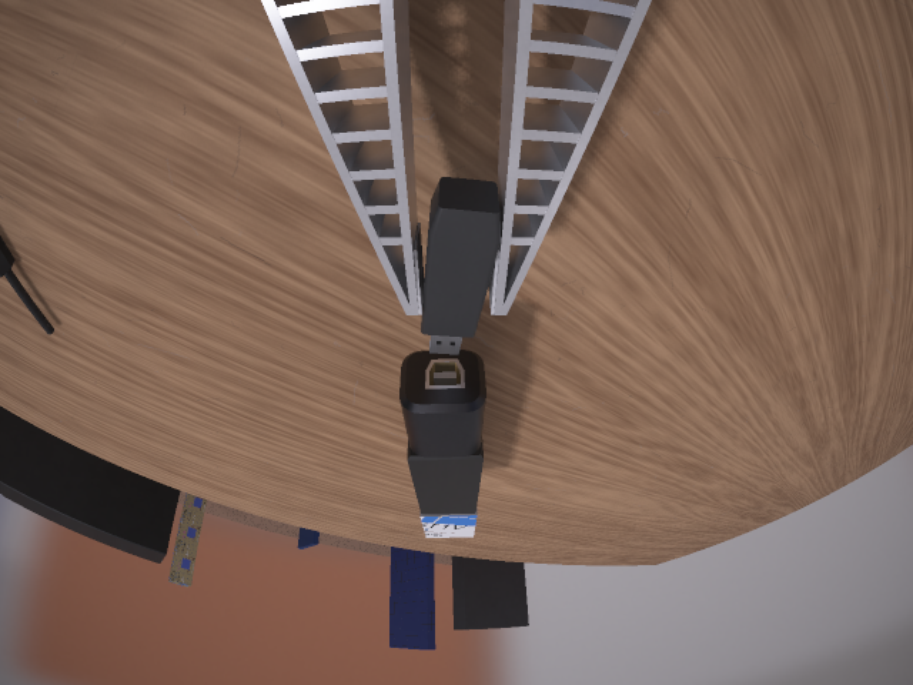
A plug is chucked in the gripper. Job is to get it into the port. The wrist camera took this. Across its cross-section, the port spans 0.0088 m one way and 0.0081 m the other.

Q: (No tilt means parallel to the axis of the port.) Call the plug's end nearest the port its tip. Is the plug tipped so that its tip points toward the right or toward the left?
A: Its tip points toward the left.

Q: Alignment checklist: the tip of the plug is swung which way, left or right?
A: left

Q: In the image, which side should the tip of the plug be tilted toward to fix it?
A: Right

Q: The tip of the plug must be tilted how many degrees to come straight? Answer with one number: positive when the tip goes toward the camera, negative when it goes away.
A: +8°

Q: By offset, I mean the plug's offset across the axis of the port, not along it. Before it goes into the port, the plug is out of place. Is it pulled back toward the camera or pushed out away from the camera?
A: Pushed out
